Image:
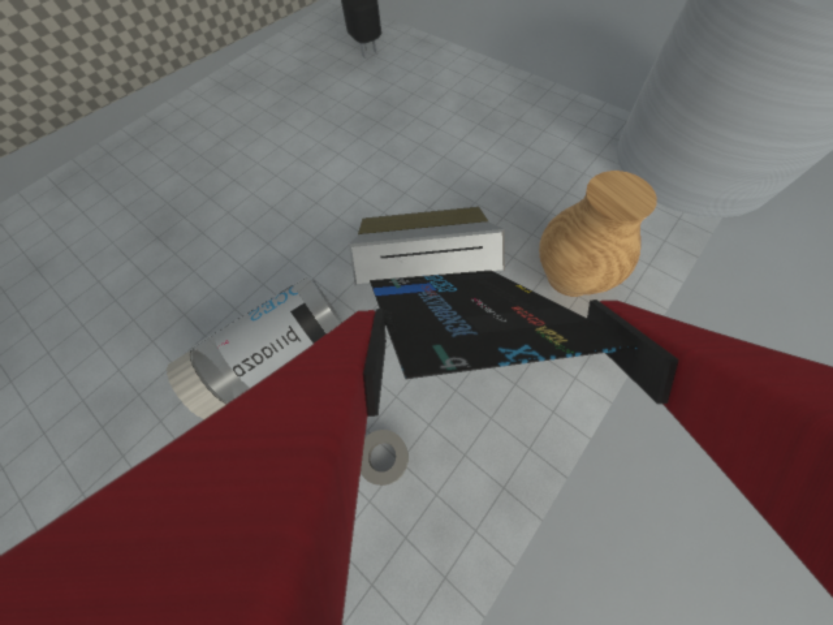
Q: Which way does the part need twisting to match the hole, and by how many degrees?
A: Counterclockwise, 3°
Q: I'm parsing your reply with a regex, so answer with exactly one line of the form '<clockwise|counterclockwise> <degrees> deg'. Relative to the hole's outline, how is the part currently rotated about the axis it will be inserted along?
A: clockwise 3 deg
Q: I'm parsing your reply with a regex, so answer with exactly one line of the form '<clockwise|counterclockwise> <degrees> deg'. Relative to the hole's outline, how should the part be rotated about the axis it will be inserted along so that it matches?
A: counterclockwise 3 deg
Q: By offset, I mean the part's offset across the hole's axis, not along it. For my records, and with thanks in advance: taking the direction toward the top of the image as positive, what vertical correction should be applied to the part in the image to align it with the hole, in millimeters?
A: +3.5 mm
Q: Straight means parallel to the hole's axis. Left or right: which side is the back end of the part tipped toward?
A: Right
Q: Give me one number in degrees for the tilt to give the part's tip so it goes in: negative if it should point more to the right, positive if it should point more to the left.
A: -11°
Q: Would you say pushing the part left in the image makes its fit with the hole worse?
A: Yes
